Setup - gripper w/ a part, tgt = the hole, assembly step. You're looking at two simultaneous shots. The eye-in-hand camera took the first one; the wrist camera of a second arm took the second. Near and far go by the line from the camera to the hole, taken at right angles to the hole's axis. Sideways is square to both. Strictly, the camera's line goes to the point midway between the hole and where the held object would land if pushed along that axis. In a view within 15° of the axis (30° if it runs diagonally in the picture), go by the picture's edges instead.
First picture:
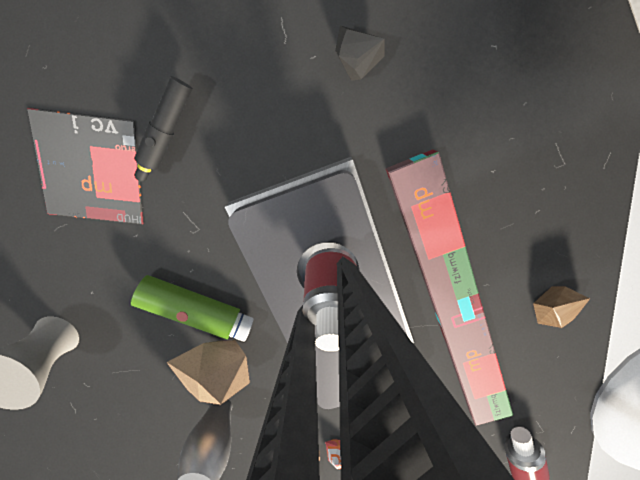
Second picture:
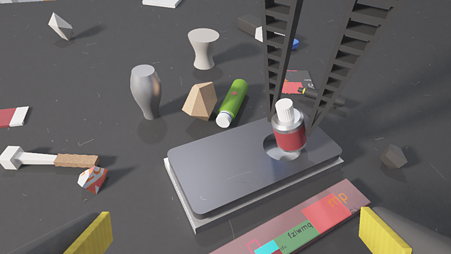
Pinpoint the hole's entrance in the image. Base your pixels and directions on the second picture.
(281,146)
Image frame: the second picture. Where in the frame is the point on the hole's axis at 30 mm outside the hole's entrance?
(289,117)
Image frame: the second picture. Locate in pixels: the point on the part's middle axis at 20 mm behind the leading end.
(288,124)
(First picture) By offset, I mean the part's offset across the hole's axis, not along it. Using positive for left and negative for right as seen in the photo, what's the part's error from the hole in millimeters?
-2 mm
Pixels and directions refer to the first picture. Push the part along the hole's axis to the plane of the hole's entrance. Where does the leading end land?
(330,258)
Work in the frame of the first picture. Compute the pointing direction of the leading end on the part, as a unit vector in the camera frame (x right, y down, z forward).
[0.03, -0.67, 0.74]
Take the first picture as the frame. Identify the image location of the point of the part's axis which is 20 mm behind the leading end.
(331,298)
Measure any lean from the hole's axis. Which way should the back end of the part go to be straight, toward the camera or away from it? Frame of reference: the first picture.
Toward the camera, by 20°.
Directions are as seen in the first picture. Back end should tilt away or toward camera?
toward
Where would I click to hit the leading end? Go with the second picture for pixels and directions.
(292,142)
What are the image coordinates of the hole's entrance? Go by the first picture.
(328,271)
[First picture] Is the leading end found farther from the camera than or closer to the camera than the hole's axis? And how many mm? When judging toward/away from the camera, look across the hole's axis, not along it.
7 mm closer
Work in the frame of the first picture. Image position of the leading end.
(331,262)
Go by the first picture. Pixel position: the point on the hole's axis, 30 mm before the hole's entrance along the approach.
(329,307)
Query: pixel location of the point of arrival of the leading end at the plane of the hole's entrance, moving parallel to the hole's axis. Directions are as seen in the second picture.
(290,146)
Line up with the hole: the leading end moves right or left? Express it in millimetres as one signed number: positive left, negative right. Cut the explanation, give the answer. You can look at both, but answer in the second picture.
7
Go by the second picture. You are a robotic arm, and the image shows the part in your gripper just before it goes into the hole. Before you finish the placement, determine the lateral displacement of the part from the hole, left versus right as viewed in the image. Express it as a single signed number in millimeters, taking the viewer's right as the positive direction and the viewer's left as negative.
+7 mm
